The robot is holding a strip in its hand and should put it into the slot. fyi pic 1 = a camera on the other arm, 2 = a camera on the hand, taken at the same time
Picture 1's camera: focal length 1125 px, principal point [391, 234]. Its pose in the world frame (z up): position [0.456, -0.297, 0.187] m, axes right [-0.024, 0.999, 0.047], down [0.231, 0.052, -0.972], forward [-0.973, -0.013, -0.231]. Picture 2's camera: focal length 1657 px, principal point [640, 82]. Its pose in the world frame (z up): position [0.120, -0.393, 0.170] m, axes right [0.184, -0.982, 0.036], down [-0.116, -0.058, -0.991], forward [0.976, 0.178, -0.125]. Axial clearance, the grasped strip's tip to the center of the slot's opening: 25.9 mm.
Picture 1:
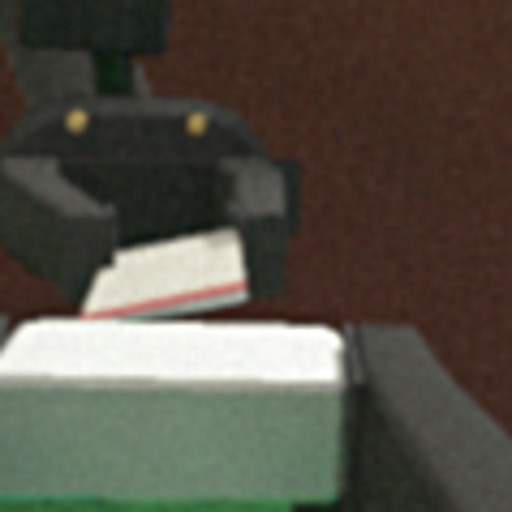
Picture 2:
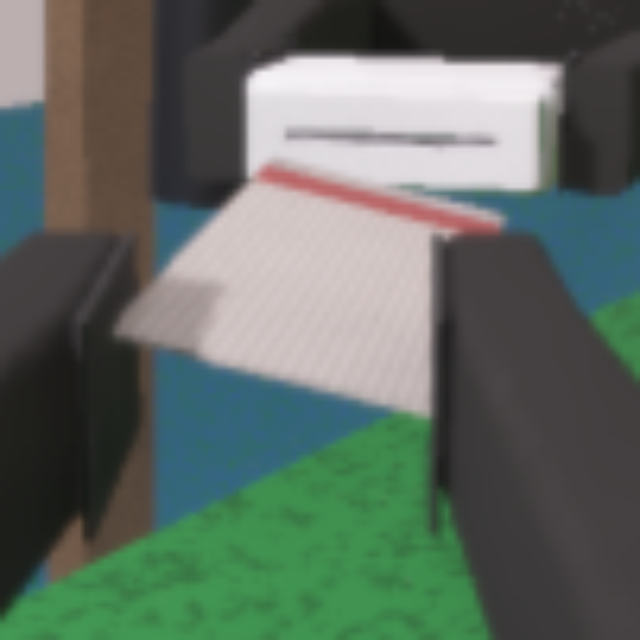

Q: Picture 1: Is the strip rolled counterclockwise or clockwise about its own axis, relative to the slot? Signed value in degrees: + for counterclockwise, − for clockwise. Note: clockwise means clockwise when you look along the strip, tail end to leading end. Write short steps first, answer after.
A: Across its leading end, its midline runs from [78, 332] to [243, 296]
Matched to the slot, that would run from [75, 313] to [245, 315]
So it's rolled about 13° clockwise
Answer: -13
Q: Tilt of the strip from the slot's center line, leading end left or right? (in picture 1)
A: right
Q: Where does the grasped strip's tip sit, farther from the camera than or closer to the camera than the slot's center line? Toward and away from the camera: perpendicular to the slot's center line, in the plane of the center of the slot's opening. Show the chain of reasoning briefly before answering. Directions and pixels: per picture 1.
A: Picture 1: leading end at [161, 314], slot at [183, 367]
Picture 2: leading end at [389, 189], slot at [390, 140]
Let g be the gap along the axis, d the offset away from picture 1's camera, and s the offset to the right in picture 1
s ≈ -5.1 mm
In picture 1 it looks 7.1 mm out along the axis: 0.36 g - 0.93 d - 0.04 s = 7.1
In picture 2 it looks 3.3 mm out along the axis: 0.27 g + 0.36 d + 0.89 s = 3.3
Solving: g = 25.7 mm, d = 2.5 mm
Answer: farther
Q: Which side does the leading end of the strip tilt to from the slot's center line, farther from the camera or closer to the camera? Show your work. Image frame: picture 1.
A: Leading end at [161, 314]
50 mm back along its center line: [171, 251]
If it were straight, that would be at [189, 237]
The difference has a component of 18.2 px farther from the camera
At about 4.89 px/mm, that's 18.2 / 4.89 = 3.7 mm
Its tail end leans asin(3.7 / 50) = 4° that way, so its leading end points closer to the camera
Answer: closer
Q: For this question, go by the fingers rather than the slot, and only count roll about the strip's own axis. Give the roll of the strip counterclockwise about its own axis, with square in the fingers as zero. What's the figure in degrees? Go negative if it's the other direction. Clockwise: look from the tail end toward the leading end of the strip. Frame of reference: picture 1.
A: -13
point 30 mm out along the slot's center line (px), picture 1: [200, 300]
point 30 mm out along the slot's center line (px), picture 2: [330, 183]
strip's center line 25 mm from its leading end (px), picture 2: [349, 253]
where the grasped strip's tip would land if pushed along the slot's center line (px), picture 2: [434, 150]
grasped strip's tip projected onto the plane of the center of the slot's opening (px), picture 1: [140, 374]
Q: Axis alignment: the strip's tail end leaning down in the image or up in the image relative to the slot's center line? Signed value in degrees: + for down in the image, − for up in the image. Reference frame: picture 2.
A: 3
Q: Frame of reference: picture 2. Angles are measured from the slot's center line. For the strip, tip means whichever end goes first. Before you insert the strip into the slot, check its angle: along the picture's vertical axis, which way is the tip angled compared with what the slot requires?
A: Up
